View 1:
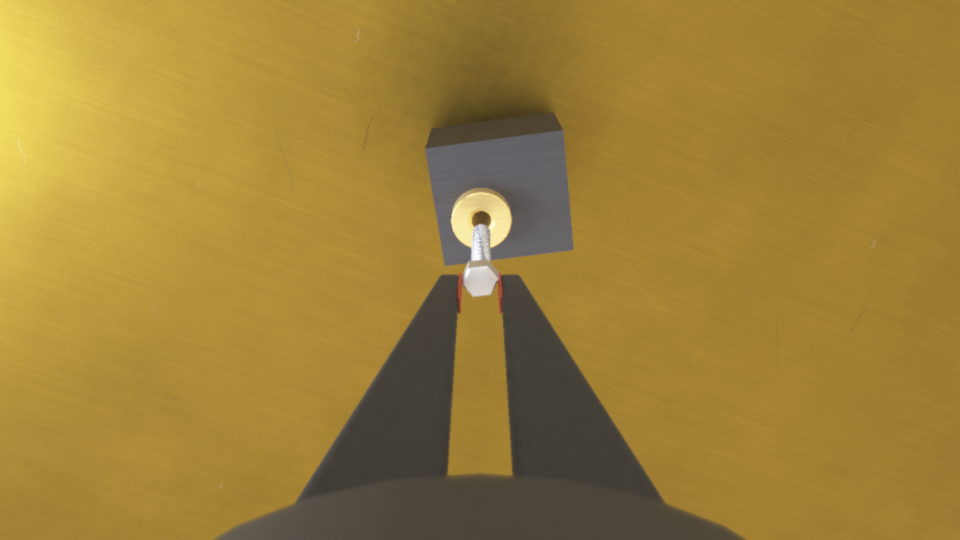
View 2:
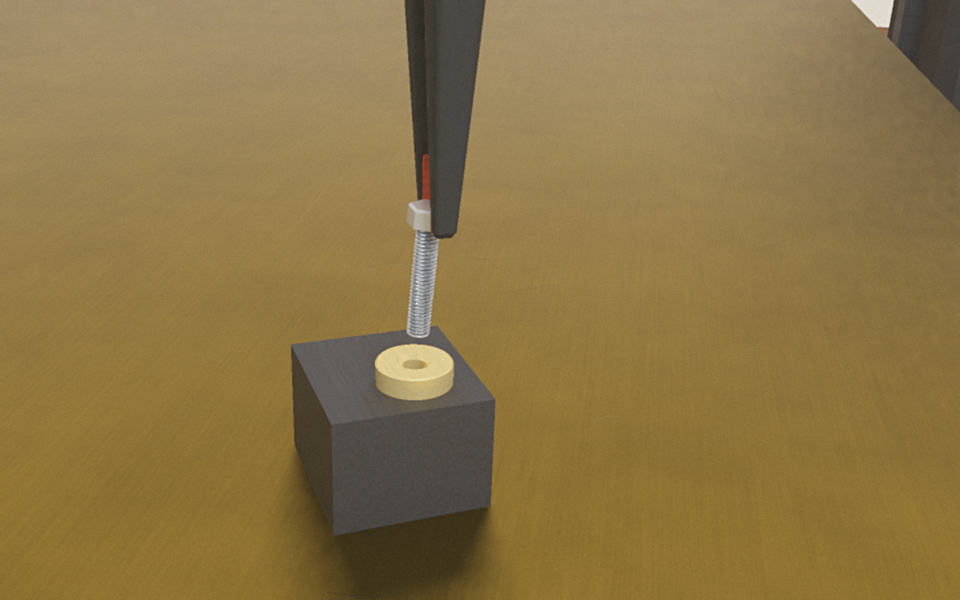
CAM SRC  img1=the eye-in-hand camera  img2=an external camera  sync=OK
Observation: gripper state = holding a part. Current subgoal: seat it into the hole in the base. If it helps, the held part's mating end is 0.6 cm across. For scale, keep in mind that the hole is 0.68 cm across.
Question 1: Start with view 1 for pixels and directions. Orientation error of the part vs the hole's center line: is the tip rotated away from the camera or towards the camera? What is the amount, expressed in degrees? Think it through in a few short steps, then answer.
Tip at (481, 232)
30 mm back along its center line: (480, 275)
If it were straight, that would be at (481, 268)
The difference has a component of 6.9 px away from the camera
At about 3.21 px/mm, that's 6.9 / 3.21 = 2.1 mm
Its rear end leans asin(2.1 / 30) = 4° that way, so its tip points towards the camera
Answer: 4 deg towards
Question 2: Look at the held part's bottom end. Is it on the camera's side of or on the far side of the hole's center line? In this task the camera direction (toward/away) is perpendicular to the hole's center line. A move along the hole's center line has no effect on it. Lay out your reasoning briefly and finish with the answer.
View 1: tip at (481, 232), hole at (481, 221)
View 2: tip at (417, 332), hole at (414, 361)
Let g be the gap along the axis, d the offset away from view 1's camera, and s the offset to the right in view 1
s ≈ 0.0 mm
In view 1 it looks 3.4 mm out along the axis: 0.33 g + 0.94 d = 3.4
In view 2 it looks 7.2 mm out along the axis: 0.89 g + 0.09 d + 0.45 s = 7.2
Solving: g = 8.0 mm, d = 0.8 mm
Answer: Far side
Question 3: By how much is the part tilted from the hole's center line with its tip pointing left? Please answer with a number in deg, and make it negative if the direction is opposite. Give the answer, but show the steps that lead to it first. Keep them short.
Tip at (481, 232)
30 mm back along its center line: (480, 275)
If it were straight, that would be at (481, 268)
The difference has a component of 1.7 px left
At about 3.5 px/mm, that's 1.7 / 3.5 = 0.5 mm
Its rear end leans asin(0.5 / 30) = 1° that way, so its tip points right
Answer: -1
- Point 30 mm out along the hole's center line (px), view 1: (481, 255)
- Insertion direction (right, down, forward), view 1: [0.00, -0.40, 0.92]
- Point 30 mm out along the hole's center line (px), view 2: (415, 252)
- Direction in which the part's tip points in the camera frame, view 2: [-0.11, 0.91, 0.40]
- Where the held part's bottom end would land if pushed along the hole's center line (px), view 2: (417, 360)
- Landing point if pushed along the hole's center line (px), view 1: (481, 224)
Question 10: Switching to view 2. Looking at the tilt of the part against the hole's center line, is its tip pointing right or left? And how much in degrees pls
4 deg left
